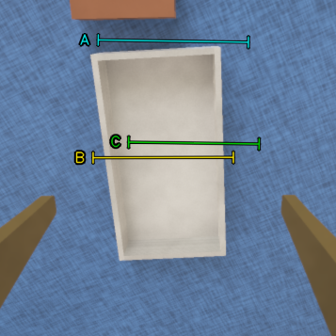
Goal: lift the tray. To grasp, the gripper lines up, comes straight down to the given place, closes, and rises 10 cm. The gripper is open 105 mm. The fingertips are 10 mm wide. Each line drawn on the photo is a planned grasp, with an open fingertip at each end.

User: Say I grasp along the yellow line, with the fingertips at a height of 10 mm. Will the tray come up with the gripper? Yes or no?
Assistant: Yes
